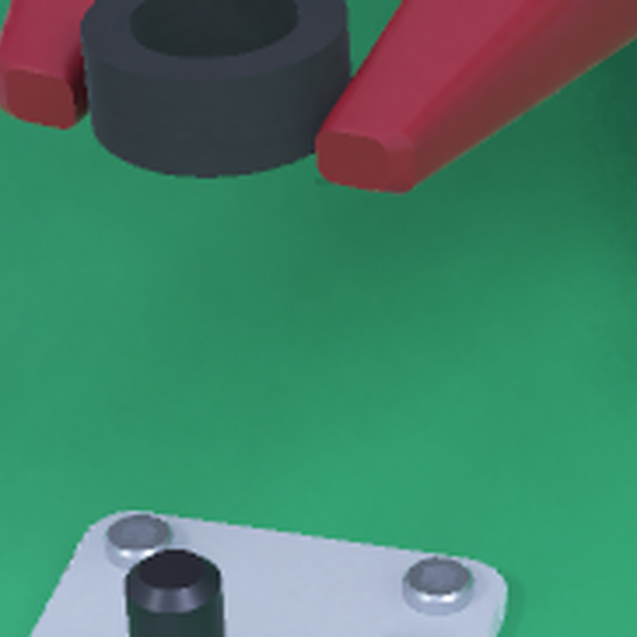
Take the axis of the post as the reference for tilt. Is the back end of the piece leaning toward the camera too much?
No
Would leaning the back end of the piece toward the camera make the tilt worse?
No
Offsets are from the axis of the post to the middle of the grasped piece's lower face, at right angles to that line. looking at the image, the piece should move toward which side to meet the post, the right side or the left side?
the left side
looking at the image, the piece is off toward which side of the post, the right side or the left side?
the right side
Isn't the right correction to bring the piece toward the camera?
Yes
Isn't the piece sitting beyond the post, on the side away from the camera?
Yes
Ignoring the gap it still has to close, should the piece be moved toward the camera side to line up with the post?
Yes
